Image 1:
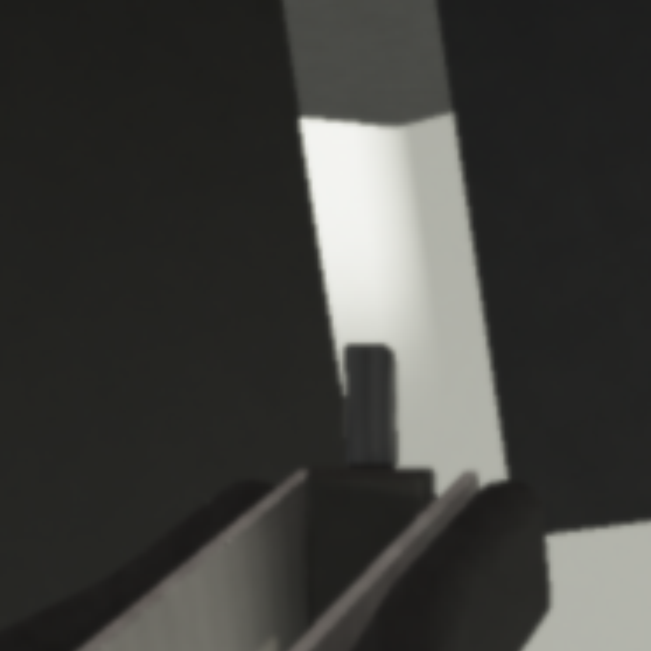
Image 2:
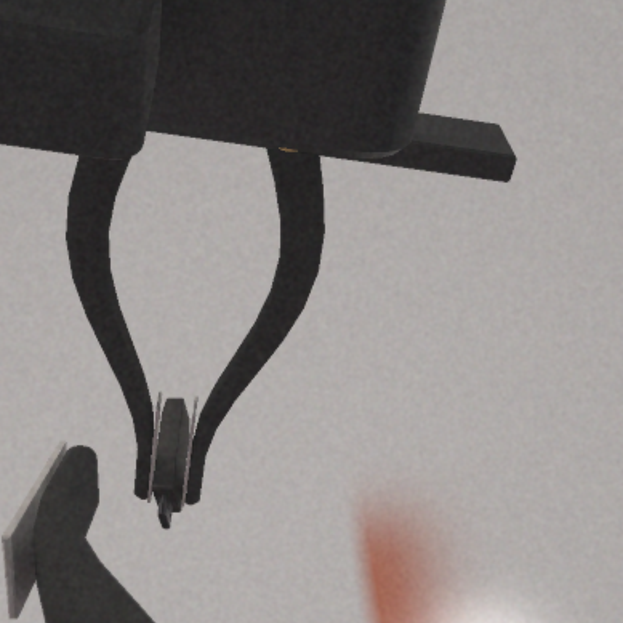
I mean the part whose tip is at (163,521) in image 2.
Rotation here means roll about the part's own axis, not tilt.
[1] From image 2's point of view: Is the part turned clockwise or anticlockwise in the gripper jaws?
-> anticlockwise

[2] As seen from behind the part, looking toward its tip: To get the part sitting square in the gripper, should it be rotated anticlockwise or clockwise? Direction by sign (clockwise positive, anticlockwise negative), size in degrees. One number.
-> -15
